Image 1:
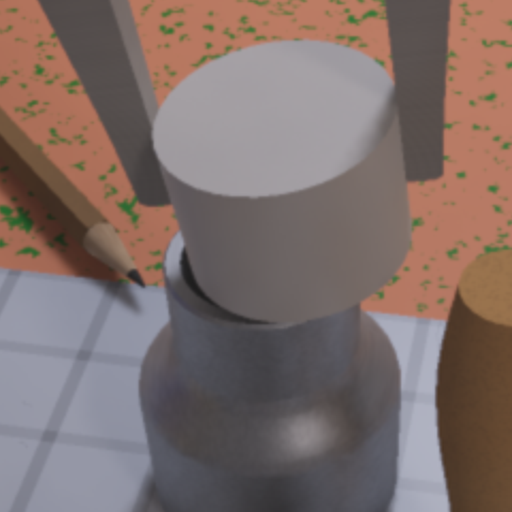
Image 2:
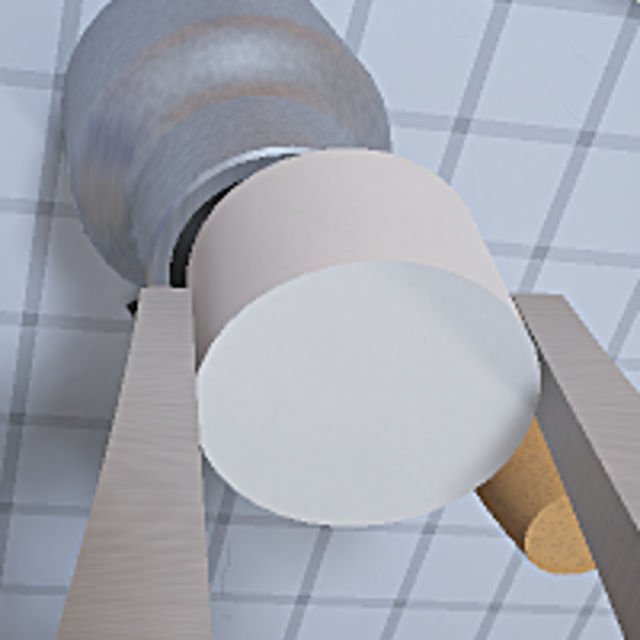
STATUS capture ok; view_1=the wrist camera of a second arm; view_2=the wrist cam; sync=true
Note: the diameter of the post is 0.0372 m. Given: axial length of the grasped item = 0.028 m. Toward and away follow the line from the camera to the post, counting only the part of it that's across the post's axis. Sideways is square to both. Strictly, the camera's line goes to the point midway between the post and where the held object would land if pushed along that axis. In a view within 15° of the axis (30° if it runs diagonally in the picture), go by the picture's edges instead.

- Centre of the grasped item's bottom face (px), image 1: (300, 242)
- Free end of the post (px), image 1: (261, 257)
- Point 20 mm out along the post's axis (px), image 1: (254, 168)
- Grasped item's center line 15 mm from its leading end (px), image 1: (287, 177)
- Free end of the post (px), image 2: (274, 266)
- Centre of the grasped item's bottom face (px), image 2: (332, 277)
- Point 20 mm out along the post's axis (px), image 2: (308, 345)
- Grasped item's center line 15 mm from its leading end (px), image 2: (347, 340)
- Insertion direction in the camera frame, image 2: [-0.09, -0.52, 0.85]
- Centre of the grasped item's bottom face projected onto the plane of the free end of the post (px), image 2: (325, 264)
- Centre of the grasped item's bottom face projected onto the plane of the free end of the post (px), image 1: (301, 258)
